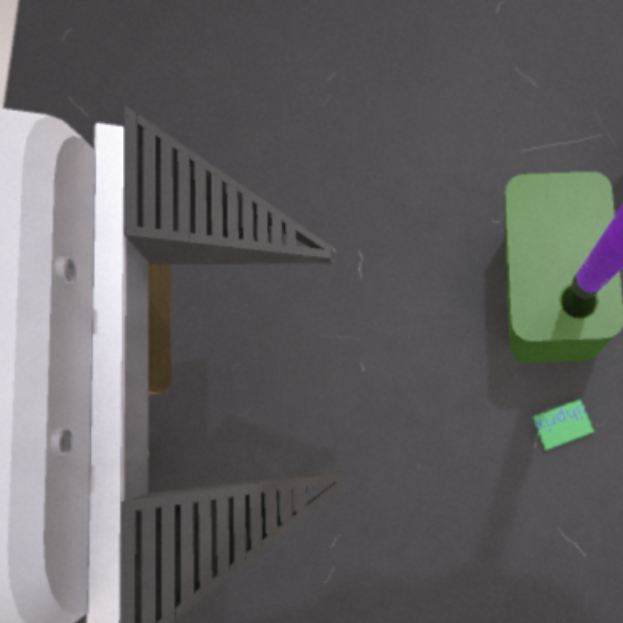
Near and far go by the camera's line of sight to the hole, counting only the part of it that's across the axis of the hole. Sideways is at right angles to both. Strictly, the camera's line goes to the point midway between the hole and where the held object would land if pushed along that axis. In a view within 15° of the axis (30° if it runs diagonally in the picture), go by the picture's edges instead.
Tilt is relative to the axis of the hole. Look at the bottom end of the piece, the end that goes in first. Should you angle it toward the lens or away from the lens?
toward
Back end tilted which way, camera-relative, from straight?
Toward the camera.
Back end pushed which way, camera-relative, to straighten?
Away from the camera.
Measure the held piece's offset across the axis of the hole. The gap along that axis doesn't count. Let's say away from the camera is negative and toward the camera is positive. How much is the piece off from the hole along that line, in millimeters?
-1.8 mm
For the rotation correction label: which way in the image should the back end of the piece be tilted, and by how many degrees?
Left, 4°
